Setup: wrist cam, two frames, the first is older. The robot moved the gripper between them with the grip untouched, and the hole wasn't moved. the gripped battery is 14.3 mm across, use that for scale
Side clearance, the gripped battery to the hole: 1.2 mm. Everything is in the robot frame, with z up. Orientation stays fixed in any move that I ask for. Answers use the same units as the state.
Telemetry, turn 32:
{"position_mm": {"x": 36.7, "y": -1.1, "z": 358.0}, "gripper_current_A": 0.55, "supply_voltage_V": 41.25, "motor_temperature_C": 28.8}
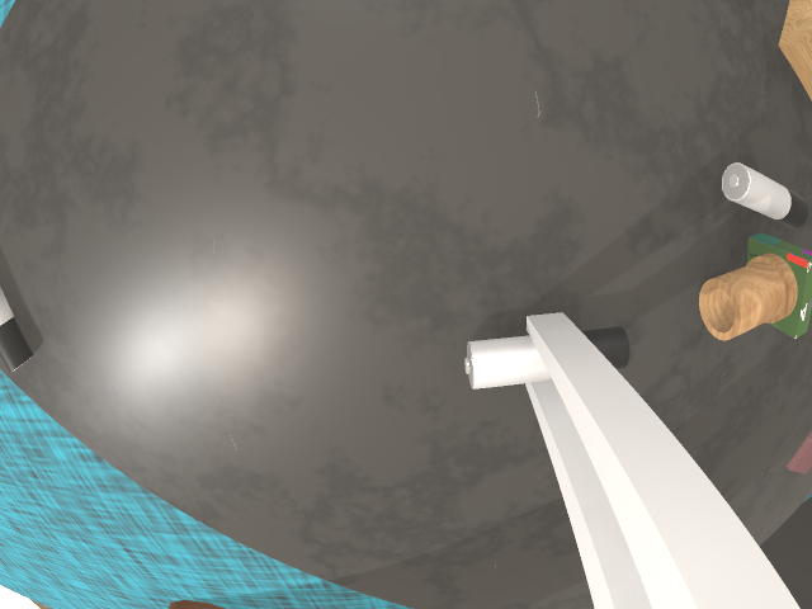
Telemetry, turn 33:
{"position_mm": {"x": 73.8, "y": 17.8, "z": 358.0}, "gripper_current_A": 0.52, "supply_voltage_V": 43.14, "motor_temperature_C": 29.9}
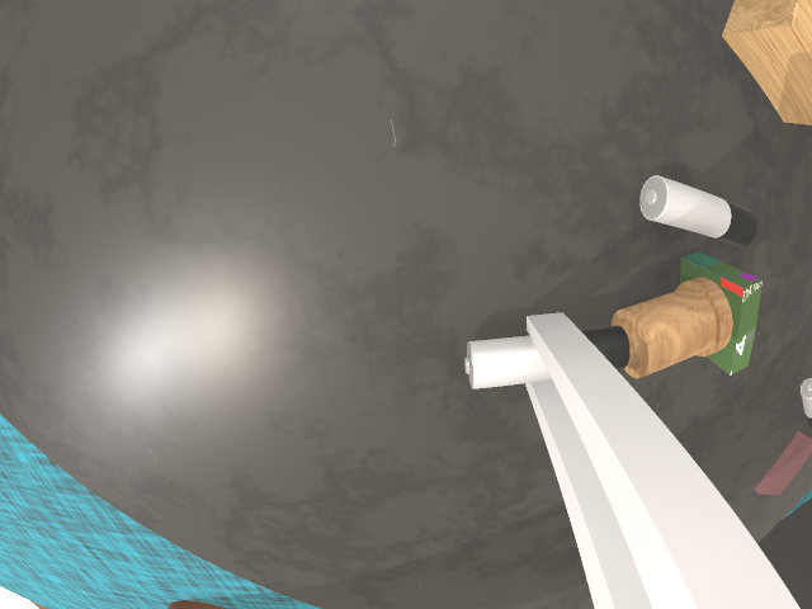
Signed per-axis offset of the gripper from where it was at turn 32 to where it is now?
{"x": 37.1, "y": 18.9, "z": 0.0}
